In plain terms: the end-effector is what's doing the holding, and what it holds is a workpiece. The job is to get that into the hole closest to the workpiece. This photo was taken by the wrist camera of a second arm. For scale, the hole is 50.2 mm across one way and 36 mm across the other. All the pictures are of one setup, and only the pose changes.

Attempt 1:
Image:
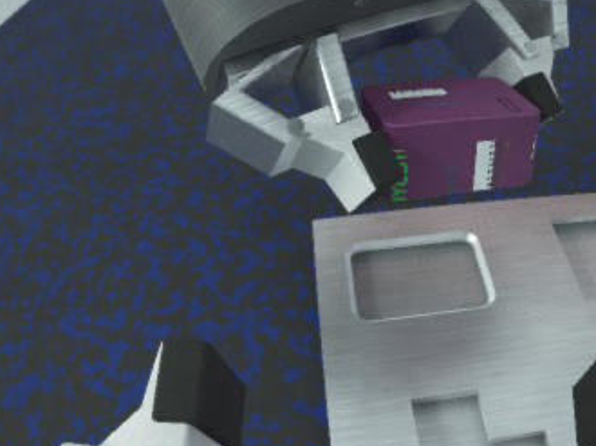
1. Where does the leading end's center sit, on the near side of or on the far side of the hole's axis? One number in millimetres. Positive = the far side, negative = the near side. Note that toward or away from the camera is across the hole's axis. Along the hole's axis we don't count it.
1.0
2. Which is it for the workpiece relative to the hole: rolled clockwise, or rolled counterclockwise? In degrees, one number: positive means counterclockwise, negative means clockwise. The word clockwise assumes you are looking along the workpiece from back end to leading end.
7.9
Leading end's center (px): [444, 167]
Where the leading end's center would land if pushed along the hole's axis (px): [438, 272]

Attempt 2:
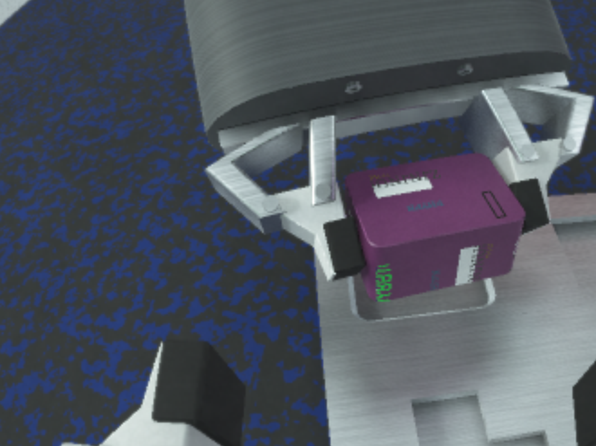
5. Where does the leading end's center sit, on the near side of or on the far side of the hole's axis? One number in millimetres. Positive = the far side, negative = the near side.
-16.2
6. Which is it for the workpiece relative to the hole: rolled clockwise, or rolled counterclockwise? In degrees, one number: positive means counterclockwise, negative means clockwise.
9.1
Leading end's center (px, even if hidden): [428, 250]
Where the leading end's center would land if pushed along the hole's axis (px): [425, 307]

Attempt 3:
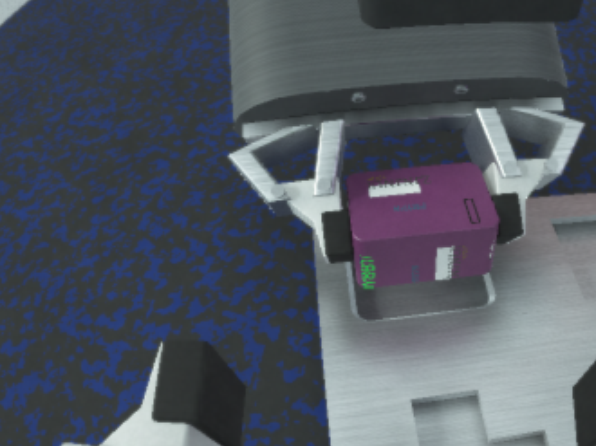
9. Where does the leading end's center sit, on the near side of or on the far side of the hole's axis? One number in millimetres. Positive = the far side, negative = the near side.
0.0
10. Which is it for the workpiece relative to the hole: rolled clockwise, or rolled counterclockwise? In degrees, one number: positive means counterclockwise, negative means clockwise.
0.0
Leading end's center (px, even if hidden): [419, 246]
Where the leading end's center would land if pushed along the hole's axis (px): [418, 273]

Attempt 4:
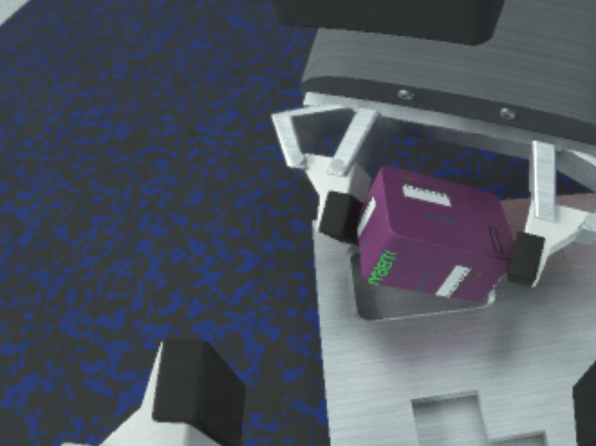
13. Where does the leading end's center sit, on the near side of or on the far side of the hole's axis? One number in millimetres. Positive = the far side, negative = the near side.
-3.7
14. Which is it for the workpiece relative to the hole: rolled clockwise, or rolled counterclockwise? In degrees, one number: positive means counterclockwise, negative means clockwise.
-1.5
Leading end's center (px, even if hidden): [420, 257]
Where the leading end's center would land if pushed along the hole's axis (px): [420, 281]

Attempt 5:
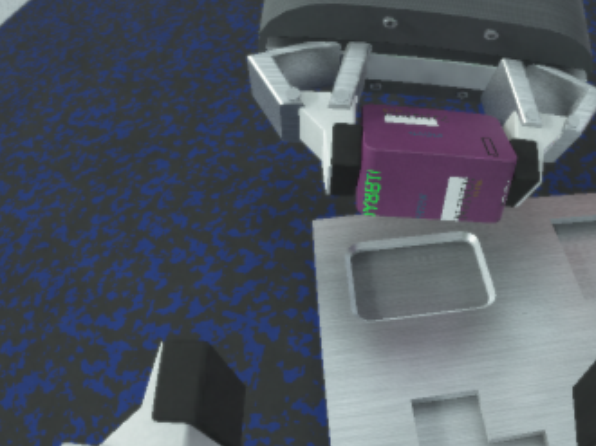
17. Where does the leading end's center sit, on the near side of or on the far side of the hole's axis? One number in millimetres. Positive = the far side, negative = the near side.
5.3
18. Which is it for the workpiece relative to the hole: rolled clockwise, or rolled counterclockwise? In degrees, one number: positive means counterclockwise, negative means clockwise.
-4.2
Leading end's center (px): [425, 191]
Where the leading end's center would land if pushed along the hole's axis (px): [423, 263]

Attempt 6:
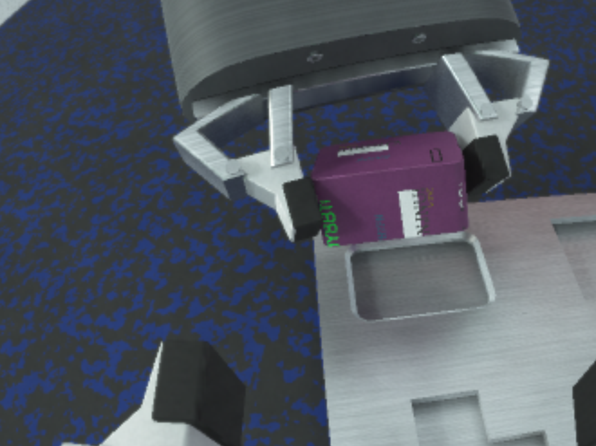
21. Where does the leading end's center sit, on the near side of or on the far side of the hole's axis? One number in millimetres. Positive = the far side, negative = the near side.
-0.2
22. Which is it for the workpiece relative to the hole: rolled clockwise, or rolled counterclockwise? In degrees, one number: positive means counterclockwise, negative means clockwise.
-6.1
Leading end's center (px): [395, 217]
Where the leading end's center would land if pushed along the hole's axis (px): [396, 274]
